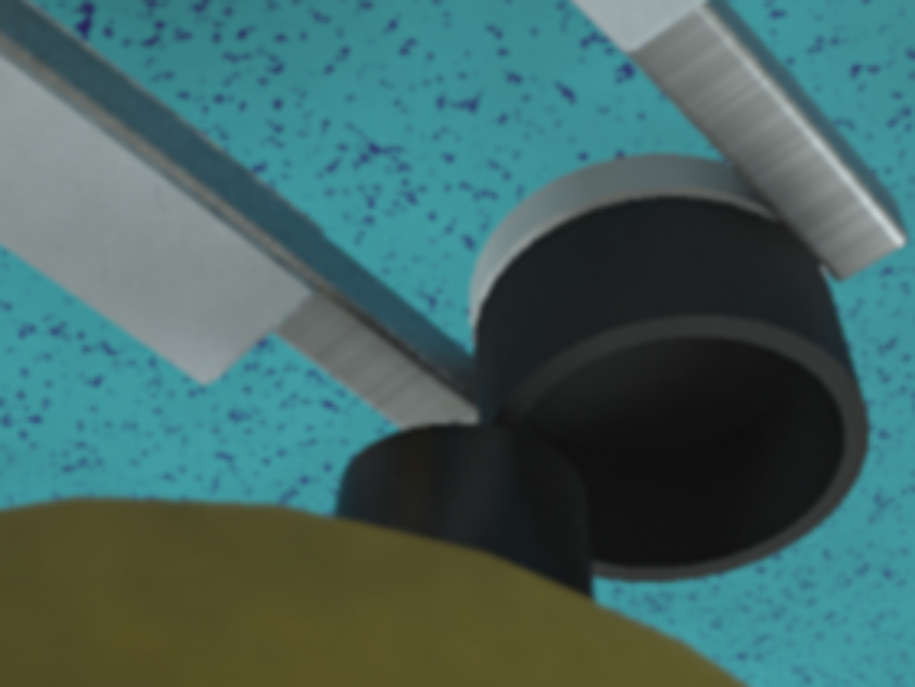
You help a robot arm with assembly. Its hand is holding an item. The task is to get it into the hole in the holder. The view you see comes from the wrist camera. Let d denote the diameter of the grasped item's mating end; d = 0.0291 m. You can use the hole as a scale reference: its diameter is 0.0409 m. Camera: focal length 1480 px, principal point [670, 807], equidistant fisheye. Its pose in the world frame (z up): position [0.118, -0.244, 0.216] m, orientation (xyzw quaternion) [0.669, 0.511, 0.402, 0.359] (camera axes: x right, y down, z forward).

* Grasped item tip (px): [461, 499]
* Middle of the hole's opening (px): [677, 462]
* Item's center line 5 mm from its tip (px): [459, 534]
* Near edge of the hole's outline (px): [673, 337]
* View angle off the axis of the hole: 48°
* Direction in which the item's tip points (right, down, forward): [-0.03, -0.91, 0.41]
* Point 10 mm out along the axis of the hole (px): [688, 525]
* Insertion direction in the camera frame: [-0.13, -0.87, 0.48]
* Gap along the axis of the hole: 3.4 mm
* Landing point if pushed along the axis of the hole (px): [460, 478]
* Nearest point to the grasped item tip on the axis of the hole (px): [681, 483]

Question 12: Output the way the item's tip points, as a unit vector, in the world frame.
[0.00, 0.15, -0.99]

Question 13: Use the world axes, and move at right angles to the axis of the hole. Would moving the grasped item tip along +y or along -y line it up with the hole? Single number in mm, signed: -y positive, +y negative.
-25.3

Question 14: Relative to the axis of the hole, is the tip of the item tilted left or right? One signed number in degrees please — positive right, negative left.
+6

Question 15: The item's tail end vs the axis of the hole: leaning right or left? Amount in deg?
6° left

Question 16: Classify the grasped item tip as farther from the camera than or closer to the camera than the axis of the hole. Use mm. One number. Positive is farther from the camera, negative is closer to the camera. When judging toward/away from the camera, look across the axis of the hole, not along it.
-1.7

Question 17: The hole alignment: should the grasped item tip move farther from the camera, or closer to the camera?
Farther

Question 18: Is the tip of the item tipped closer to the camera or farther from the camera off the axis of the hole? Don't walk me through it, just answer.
Closer

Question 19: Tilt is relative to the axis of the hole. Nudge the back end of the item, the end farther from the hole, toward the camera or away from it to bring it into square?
Toward the camera

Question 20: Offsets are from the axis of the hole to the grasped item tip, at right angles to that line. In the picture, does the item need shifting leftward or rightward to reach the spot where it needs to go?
It needs shifting rightward.
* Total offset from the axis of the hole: 25.9 mm
